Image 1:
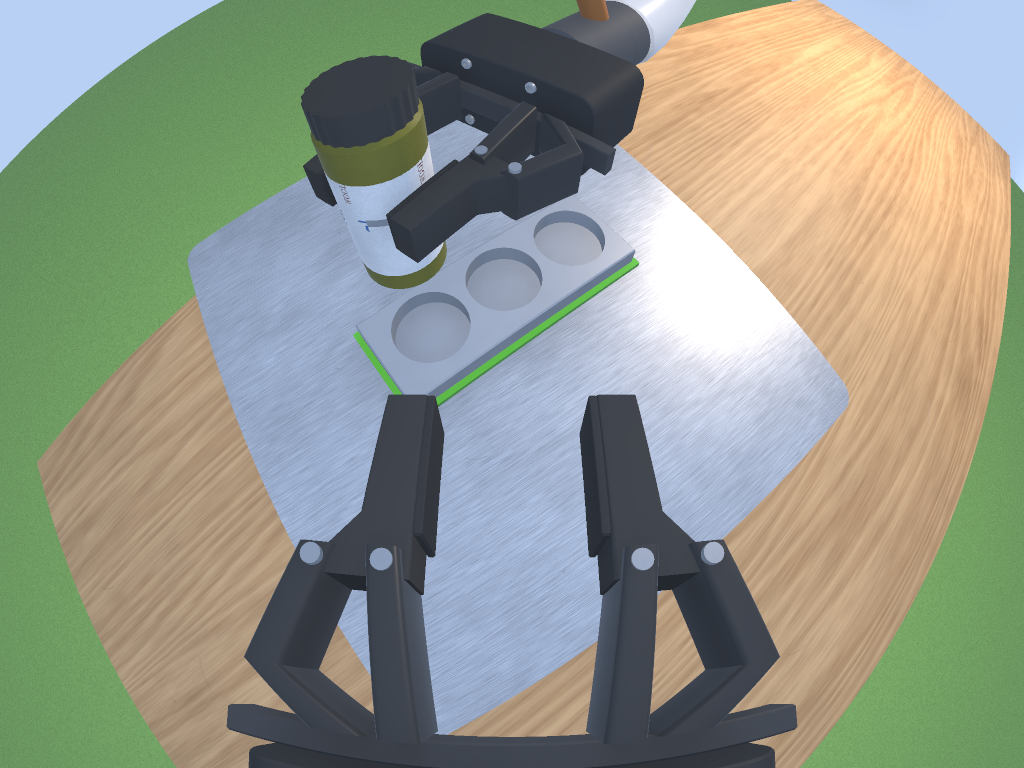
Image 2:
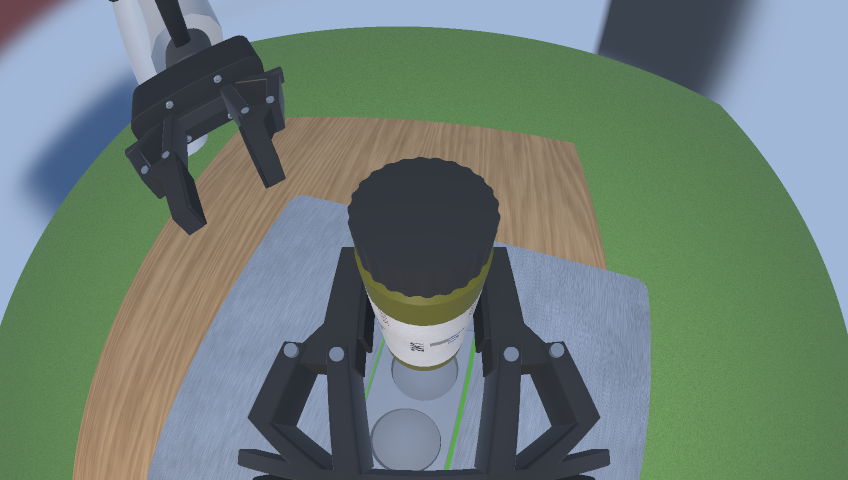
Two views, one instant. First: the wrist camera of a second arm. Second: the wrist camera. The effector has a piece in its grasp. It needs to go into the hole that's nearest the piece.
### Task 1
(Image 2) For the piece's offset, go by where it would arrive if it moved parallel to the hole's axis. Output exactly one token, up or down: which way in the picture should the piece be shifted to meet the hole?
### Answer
down

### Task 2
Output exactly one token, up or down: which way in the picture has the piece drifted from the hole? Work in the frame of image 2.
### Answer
up

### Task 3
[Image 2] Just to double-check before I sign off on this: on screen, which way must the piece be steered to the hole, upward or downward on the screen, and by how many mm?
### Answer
Downward, 2.0 mm
